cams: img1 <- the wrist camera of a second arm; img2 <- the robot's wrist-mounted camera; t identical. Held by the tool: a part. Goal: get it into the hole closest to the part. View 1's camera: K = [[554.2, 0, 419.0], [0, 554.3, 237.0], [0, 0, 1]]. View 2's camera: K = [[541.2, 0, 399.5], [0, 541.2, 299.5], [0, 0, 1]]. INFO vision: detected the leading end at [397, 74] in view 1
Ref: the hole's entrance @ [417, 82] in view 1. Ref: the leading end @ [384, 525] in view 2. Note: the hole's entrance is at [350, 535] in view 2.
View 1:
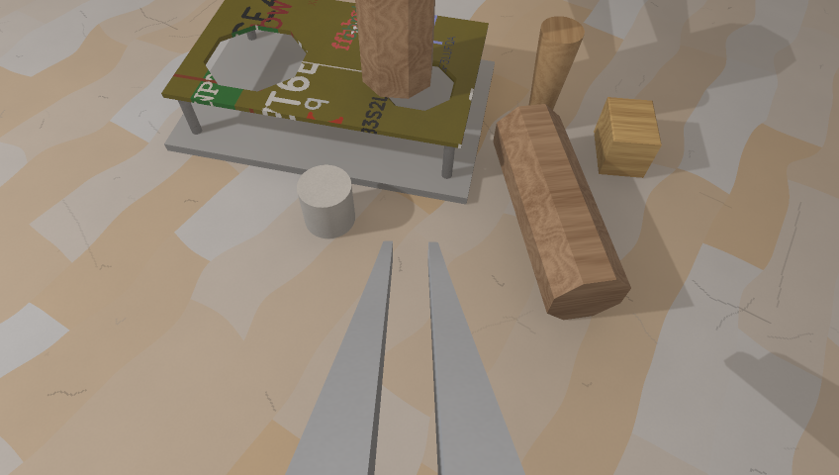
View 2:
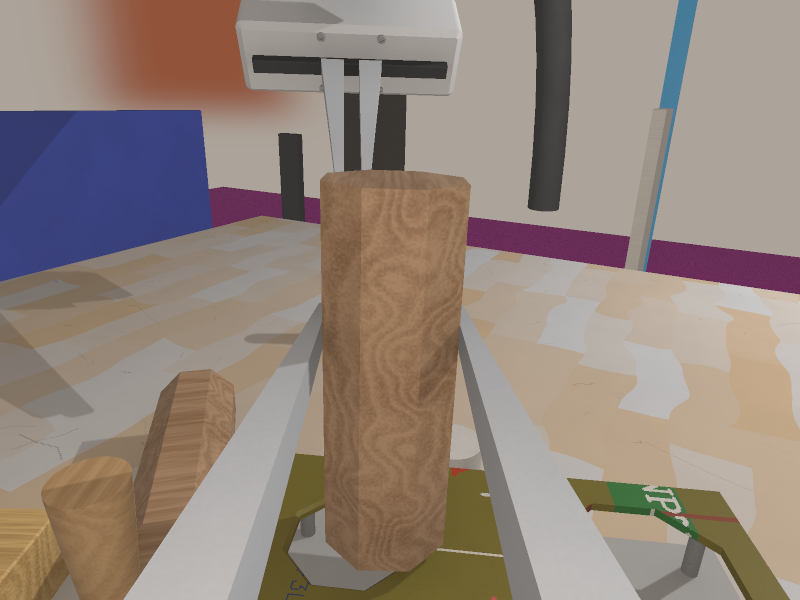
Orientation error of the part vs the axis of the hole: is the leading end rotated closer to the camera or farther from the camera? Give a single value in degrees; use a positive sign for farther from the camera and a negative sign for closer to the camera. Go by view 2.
-1

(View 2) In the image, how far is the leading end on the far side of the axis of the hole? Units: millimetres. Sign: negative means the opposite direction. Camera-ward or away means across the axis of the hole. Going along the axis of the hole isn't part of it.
-0.6

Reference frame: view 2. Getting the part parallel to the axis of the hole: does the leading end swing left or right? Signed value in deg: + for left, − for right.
-1

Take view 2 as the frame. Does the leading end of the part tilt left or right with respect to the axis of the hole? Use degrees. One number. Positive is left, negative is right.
+1
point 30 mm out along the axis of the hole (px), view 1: [419, 26]
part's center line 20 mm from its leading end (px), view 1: [397, 37]
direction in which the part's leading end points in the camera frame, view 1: [-0.02, 0.54, 0.84]
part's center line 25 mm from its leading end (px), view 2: [387, 447]
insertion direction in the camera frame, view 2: [-0.03, 0.94, 0.35]
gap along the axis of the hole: 3.9 mm
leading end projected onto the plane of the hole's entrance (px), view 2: [384, 536]
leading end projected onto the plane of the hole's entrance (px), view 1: [397, 80]
